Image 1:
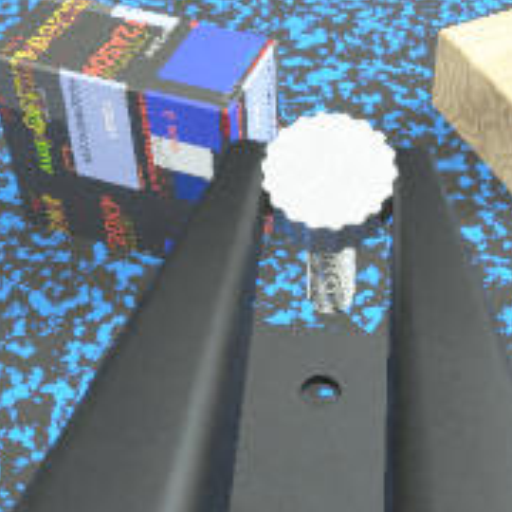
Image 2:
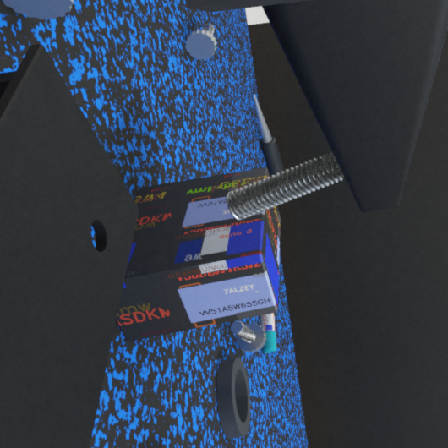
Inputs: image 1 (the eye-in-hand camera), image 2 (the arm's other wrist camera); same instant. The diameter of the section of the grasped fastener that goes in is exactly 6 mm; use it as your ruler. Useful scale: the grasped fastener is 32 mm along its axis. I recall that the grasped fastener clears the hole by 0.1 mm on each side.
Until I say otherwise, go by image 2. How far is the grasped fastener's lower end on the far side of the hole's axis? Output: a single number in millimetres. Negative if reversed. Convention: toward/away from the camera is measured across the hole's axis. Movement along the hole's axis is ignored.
-4
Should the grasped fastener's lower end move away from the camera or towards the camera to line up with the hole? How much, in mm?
4 mm away
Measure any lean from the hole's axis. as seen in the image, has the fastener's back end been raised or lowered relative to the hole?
it's been raised.
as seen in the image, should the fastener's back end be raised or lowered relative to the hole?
it should be lowered.
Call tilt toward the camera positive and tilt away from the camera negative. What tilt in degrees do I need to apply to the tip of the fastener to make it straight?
+13°
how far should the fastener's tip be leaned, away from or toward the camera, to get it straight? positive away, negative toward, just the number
-13°
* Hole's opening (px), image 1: (320, 391)
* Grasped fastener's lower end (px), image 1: (331, 295)
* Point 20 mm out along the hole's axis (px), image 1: (321, 305)
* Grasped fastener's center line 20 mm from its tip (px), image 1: (329, 224)
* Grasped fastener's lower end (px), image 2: (234, 206)
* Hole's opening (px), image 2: (99, 235)
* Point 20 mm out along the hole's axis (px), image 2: (207, 217)
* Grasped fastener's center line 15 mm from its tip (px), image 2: (305, 178)
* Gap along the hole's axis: 26 mm
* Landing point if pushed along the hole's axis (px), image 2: (89, 231)
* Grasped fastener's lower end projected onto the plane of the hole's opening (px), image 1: (328, 411)
